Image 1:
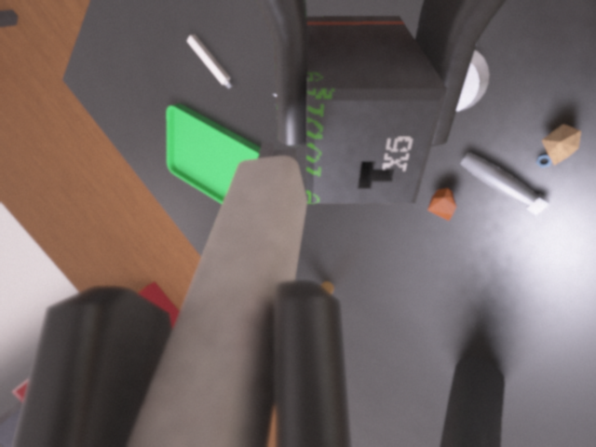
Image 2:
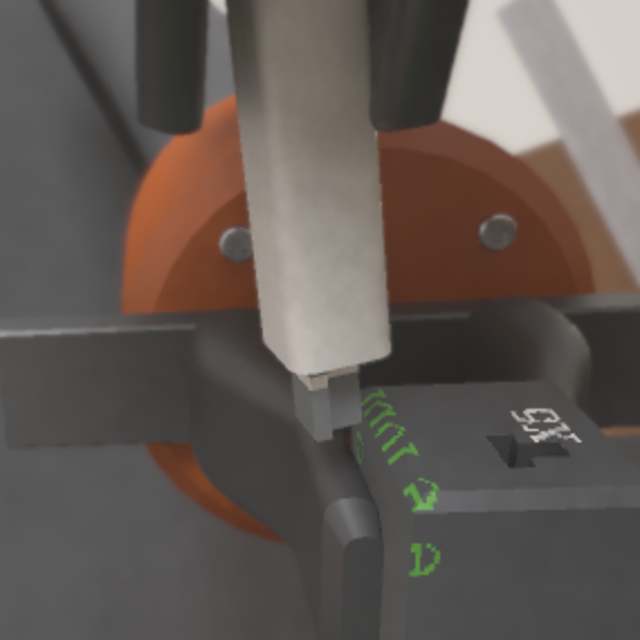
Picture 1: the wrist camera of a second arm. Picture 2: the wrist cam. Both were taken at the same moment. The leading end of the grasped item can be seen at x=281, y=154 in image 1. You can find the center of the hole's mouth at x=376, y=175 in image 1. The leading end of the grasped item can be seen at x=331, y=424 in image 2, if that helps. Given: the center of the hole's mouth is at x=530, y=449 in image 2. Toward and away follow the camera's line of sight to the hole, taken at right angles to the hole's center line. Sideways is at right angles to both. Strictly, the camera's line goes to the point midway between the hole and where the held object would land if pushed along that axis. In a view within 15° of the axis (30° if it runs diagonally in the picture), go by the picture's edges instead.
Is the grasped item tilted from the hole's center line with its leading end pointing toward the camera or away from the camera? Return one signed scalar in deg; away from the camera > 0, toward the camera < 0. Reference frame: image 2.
3

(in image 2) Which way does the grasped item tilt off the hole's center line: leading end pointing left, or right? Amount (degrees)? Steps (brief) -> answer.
Leading end at x=331, y=424
30 mm back along its center line: x=300, y=72
If it were straight, that would be at x=344, y=66
The difference has a component of 40.9 px left
At about 13.68 px/mm, that's 40.9 / 13.68 = 3.0 mm
Its tail end leans asin(3.0 / 30) = 6° that way, so its leading end points right
So: Right, 6 degrees

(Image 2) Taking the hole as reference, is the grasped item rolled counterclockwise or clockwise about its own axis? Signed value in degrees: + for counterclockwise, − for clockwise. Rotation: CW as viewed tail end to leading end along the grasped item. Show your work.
Across its leading end, its midline runs from x=306, y=430 to x=357, y=418
Matched to the hole, that would run from x=304, y=428 to x=359, y=421
So it's rolled about 12° counterclockwise
So: 12
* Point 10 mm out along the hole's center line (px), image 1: x=386, y=217
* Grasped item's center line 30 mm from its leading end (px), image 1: x=233, y=332
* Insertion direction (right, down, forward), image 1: [0.01, -0.69, 0.72]
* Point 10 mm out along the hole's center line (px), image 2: x=544, y=335
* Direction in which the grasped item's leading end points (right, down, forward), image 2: [0.17, 0.92, 0.36]
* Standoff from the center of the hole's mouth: 0.5 mm
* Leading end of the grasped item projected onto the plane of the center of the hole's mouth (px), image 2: x=331, y=430
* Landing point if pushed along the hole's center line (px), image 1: x=281, y=152

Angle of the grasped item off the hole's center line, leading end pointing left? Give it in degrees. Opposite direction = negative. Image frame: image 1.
-6

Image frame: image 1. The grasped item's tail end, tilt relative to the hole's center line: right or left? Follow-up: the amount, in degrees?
Left, 6 degrees
